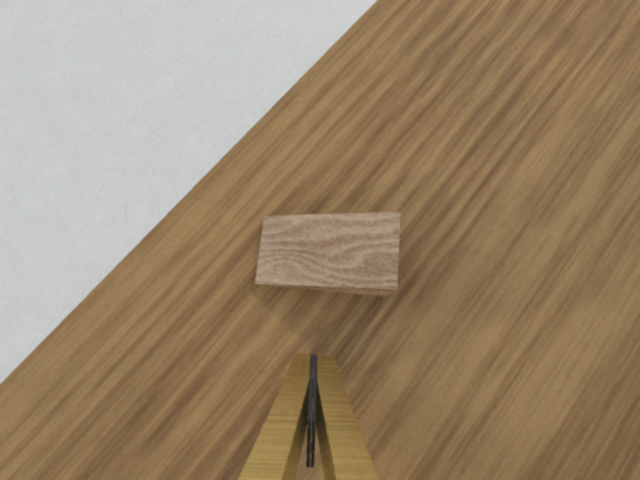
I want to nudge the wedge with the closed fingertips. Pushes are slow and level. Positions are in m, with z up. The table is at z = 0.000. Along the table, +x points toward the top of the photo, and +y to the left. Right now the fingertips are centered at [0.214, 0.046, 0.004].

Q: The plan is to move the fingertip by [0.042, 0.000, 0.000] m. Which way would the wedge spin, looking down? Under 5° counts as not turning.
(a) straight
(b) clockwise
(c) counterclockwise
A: b

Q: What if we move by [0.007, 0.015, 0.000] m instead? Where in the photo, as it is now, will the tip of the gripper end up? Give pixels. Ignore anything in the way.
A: [275, 355]

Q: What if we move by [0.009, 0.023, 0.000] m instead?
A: [257, 350]

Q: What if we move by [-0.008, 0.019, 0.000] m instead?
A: [264, 394]
